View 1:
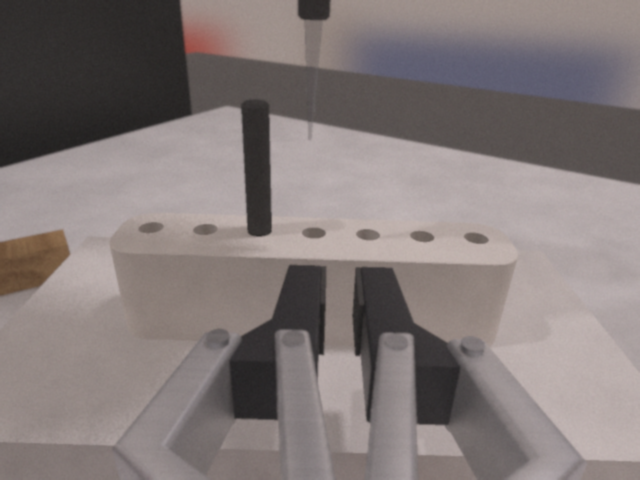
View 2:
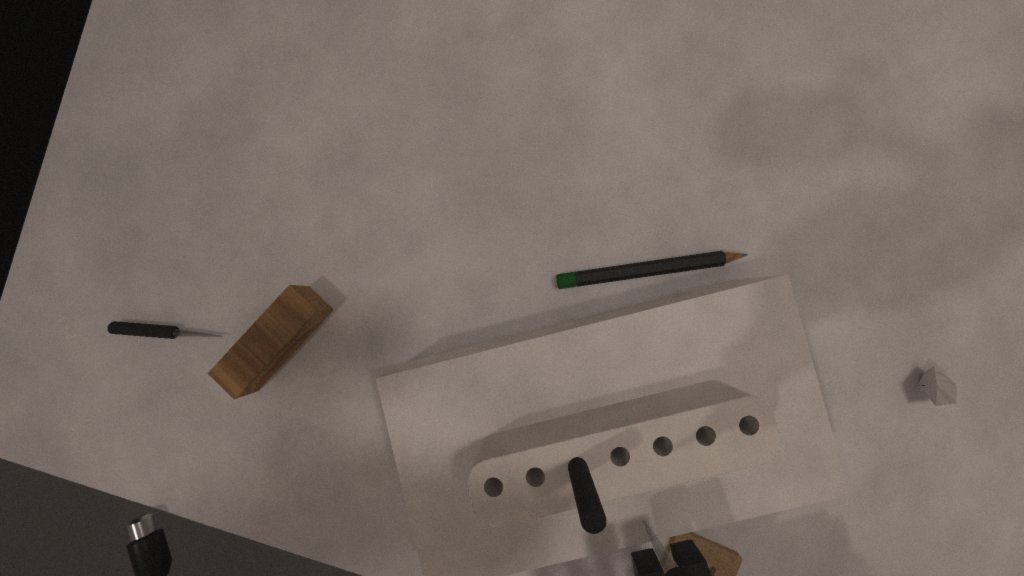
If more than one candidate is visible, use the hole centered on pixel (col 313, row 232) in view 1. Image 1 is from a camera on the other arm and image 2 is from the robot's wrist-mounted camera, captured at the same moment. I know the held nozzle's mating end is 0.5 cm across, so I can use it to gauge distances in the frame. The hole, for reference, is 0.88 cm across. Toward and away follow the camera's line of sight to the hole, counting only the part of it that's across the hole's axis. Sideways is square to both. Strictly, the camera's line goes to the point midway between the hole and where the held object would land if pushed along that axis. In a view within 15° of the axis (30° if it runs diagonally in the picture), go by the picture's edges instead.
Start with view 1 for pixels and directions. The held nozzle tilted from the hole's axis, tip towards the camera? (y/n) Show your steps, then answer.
If it were straight, the held nozzle would be seen about 73° from end-on
It's seen about 75° from end-on
Its tail end leans 75 - 73 = 2° away from the camera, so its tip points towards the camera
Final answer: Yes
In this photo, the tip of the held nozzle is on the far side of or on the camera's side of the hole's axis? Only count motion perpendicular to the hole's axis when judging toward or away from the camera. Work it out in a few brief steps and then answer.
View 1: tip at [309, 140], hole at [313, 232]
View 2: tip at [643, 520], hole at [620, 456]
Let g be the gap along the axis, d the offset away from view 1's camera, and s the offset to the right in view 1
s ≈ -2.1 mm
In view 1 it looks 28.3 mm out along the axis: 0.88 g + 0.47 d = 28.3
In view 2 it looks 21.7 mm out along the axis: 0.4 g - 0.89 d + 0.24 s = 21.7
Solving: g = 36.7 mm, d = -8.5 mm
Final answer: Camera's side
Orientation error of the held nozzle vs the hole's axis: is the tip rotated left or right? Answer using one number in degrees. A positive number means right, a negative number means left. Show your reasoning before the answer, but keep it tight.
Tip at [309, 140]
30 mm back along its center line: [313, 33]
If it were straight, that would be at [312, 33]
The difference has a component of 1.1 px right
At about 3.63 px/mm, that's 1.1 / 3.63 = 0.3 mm
Its tail end leans asin(0.3 / 30) = 1° that way, so its tip points left
Final answer: -1
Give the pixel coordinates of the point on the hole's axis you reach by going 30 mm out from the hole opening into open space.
[316, 152]
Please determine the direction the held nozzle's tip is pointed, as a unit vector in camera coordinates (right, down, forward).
[-0.04, 0.89, 0.45]
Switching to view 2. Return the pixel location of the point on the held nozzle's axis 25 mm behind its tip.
[667, 563]
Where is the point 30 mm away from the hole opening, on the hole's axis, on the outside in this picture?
[638, 487]
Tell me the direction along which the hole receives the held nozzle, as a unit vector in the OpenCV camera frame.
[0.04, 0.03, 1.00]
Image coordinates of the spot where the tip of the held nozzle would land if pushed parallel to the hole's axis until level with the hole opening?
[620, 476]
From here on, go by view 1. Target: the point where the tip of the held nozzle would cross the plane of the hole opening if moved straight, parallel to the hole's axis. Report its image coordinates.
[307, 244]
